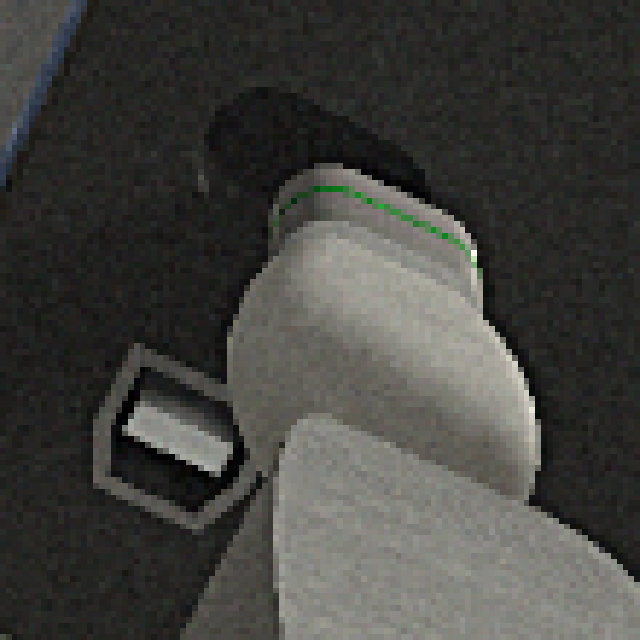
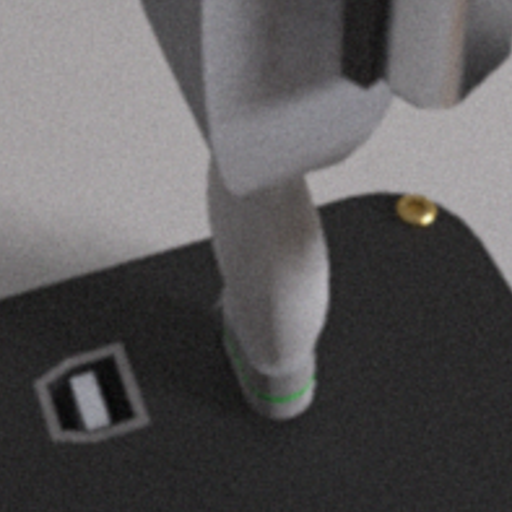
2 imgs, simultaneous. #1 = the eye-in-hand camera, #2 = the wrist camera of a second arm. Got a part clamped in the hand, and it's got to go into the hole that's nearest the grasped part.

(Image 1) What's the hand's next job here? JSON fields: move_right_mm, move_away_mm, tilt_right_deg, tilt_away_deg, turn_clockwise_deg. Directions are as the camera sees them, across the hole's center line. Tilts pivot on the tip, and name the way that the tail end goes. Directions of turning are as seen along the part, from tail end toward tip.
{"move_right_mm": -3.7, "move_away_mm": -2.5, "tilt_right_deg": -2, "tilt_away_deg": -3, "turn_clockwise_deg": 1}
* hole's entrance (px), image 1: (313, 182)
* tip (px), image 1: (374, 238)
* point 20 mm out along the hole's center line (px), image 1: (304, 302)
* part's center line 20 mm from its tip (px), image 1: (382, 385)
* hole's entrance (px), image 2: (259, 343)
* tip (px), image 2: (268, 367)
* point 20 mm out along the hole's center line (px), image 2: (260, 219)
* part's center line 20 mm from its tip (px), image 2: (265, 252)
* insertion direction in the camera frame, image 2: [0.00, 0.72, 0.70]
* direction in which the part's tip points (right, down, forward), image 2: [0.02, 0.68, 0.74]
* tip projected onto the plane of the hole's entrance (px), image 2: (268, 378)
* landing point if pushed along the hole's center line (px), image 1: (374, 227)
